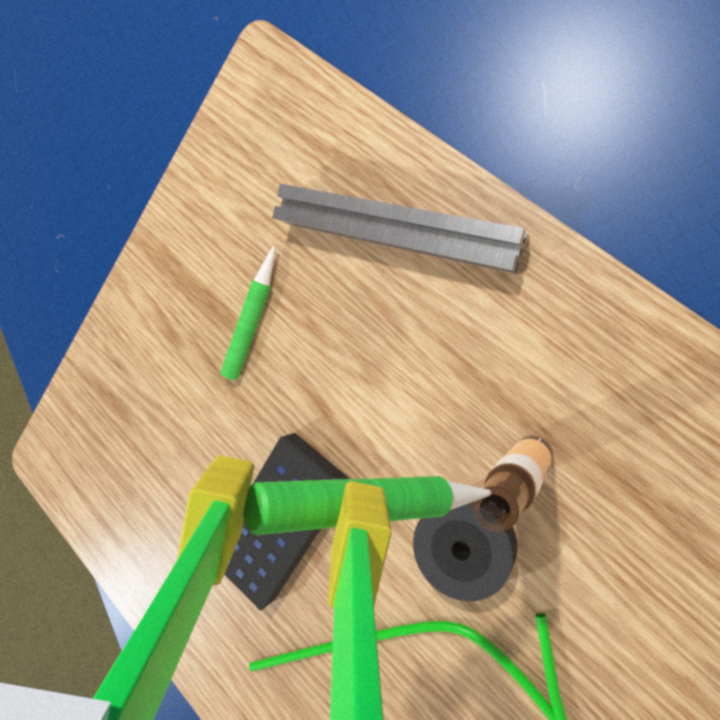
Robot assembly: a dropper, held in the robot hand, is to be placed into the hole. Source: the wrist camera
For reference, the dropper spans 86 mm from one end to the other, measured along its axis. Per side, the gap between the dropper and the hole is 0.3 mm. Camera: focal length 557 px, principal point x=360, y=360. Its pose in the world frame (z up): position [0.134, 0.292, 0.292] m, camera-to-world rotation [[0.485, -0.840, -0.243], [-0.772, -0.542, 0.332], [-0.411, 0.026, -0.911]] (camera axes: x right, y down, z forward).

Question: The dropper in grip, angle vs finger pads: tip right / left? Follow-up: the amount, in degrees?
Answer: 55 deg right
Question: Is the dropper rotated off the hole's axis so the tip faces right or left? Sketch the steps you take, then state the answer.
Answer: Tip at x=488, y=492
50 mm back along its center line: x=370, y=500
If it were straight, that would be at x=447, y=542
The difference has a component of 85.5 px left
At about 3.68 px/mm, that's 85.5 / 3.68 = 23.2 mm
Its tail end leans asin(23.2 / 50) = 28° that way, so its tip points right
=> right
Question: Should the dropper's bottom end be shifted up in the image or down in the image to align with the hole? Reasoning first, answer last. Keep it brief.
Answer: Tip at x=488, y=492, hole at x=495, y=509
Gap along the axis ≈ 6.7 mm
Pushed straight in, it lands at x=492, y=487
Its miss has a component of 21.3 px up in the image
Scale that way ≈ 2.93 px/mm
Offset = 21.3 / 2.93 = 7.3 mm
=> down
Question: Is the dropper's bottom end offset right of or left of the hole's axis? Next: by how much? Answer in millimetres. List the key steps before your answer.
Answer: Tip at x=488, y=492, hole at x=495, y=509
Gap along the axis ≈ 6.7 mm
Pushed straight in, it lands at x=492, y=487
Its miss has a component of 3.0 px left
Scale that way ≈ 3.0 px/mm
Offset = 3.0 / 3.0 = 1.0 mm
=> 1.0 mm left
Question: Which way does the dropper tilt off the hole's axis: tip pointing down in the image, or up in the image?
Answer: down
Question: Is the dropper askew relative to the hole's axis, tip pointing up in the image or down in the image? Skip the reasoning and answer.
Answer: down
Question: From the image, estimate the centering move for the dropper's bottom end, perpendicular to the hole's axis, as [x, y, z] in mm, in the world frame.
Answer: [-5.6, -4.7, 0.0]
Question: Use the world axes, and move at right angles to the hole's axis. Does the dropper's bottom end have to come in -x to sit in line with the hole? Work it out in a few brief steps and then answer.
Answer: Move right ≈ 1.0 mm, along [0.53, -0.85, 0.00]
Move down in the image ≈ 7.3 mm, along [-0.85, -0.53, 0.00]
x: 1.0 × 0.53 + 7.3 × -0.85 = -5.7 mm
=> yes
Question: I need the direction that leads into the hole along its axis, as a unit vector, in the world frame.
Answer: [0.00, 0.00, -1.00]
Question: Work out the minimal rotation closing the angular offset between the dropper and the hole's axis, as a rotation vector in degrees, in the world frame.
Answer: [27, 9, 0]
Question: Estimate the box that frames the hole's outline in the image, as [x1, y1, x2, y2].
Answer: [479, 494, 510, 524]
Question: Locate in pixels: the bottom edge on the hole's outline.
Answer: x=494, y=524
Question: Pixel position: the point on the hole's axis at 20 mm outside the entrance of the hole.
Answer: x=482, y=527
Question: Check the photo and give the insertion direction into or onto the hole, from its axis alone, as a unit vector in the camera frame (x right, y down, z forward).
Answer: [0.41, -0.03, 0.91]
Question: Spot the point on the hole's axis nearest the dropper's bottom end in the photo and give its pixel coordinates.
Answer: x=491, y=515
